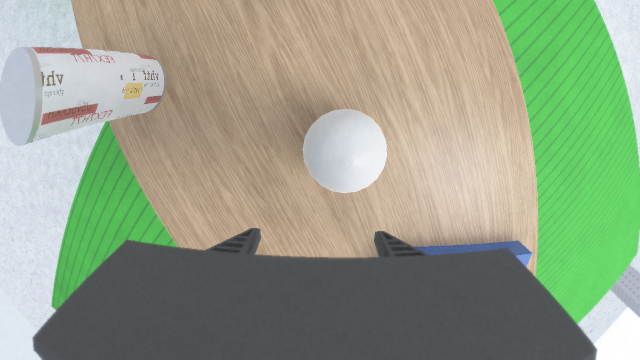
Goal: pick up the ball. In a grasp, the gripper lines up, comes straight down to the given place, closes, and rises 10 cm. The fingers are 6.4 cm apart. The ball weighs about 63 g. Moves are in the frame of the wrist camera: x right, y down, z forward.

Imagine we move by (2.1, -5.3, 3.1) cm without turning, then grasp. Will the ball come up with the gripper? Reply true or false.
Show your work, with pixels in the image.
Open fingertips: (302, 145) and (395, 148)
Their height above the table: 3.6 cm
Way in: clear.
The fingers overlap it by 2.2 cm from their tips.
Width at the pads: 5.5 cm
Once gripped, the pads press on it about 15° from head-on.
Weight: about 63 g
Center of mass: (344, 150), 0.4 cm horizontally from the middle of where it's gripped
The pads can hold that.
Answer: true

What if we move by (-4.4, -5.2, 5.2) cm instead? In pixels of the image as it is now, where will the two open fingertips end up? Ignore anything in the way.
(221, 151) and (302, 152)

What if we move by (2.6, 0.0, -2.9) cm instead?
(303, 246) and (438, 245)
